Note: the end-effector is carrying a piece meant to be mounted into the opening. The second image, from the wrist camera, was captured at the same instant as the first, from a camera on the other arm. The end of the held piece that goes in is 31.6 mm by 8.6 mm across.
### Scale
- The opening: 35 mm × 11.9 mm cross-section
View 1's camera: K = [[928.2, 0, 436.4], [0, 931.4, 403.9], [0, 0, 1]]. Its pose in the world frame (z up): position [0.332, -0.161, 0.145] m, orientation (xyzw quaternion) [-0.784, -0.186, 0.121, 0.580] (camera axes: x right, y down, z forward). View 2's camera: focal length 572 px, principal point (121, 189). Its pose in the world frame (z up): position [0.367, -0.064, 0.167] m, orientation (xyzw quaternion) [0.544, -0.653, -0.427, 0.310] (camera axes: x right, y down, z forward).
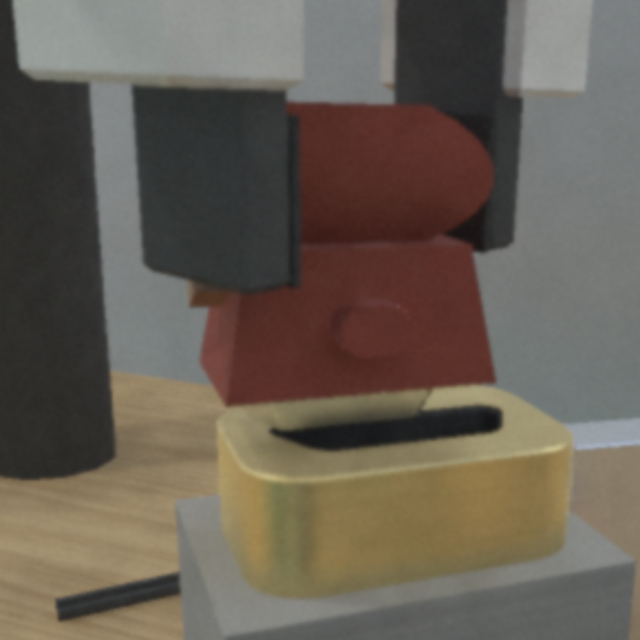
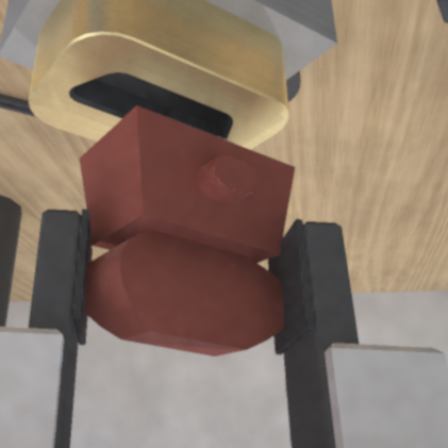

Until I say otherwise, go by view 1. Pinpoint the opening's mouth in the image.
(398, 427)

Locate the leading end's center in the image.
(344, 415)

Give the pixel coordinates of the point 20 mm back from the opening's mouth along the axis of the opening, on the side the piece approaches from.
(401, 291)

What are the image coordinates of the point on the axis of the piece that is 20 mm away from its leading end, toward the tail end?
(344, 277)

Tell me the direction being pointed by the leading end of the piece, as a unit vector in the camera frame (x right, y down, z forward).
[-0.03, 0.95, 0.30]

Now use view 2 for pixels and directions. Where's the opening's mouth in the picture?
(160, 111)

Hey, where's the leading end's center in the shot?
(186, 135)

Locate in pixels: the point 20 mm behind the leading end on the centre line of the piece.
(185, 224)

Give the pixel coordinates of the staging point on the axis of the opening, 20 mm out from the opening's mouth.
(157, 201)

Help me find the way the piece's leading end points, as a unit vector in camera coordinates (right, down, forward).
[0.06, -0.89, 0.44]

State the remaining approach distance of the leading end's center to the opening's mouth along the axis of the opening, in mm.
2.0 mm

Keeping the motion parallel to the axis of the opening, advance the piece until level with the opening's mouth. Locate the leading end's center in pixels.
(186, 127)

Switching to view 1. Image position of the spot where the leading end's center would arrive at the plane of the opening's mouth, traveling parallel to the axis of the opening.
(344, 428)

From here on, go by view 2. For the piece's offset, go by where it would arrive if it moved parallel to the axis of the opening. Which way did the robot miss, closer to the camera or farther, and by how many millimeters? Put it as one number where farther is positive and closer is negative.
+5.9 mm

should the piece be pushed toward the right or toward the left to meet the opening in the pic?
toward the left

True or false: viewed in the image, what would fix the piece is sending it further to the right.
False
